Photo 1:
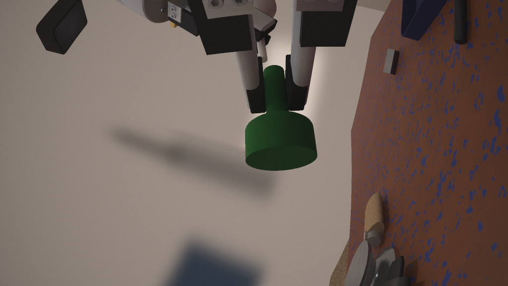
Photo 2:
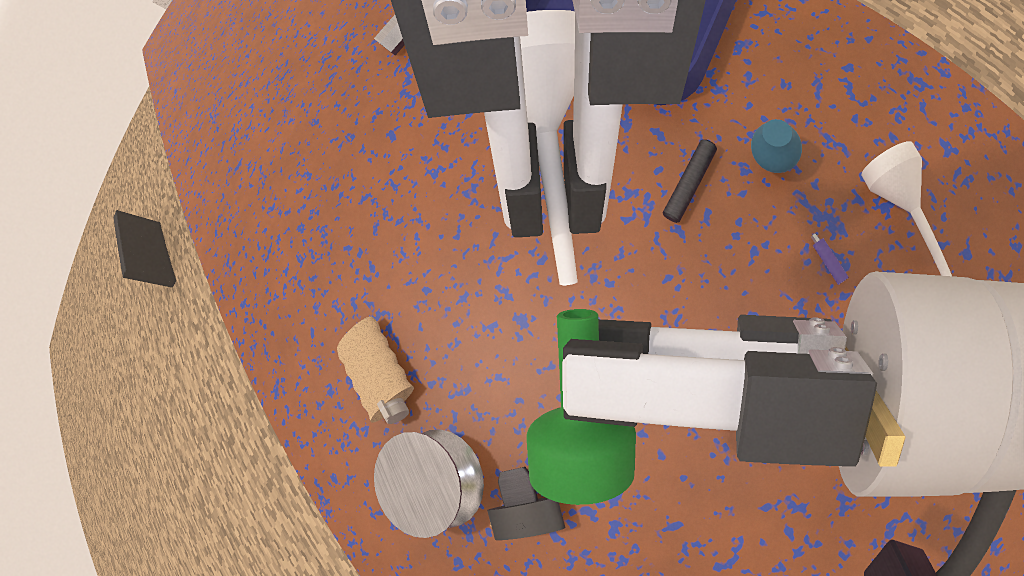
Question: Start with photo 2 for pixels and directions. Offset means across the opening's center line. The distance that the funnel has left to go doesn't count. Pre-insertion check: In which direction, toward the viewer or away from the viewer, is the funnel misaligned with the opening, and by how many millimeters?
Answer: Toward the viewer, 5.9 mm
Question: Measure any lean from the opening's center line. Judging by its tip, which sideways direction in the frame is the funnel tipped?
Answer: Right
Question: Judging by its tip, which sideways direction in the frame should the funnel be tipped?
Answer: Left
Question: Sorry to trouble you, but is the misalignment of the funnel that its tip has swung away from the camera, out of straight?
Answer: Yes
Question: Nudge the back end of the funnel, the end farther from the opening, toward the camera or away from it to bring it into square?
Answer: Away from it
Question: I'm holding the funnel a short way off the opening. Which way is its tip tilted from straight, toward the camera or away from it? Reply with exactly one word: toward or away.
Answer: away
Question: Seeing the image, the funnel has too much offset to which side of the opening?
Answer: The left
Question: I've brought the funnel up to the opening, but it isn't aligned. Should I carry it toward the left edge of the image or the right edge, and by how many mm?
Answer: The right edge, 2.4 mm
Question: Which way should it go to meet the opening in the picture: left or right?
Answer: Right
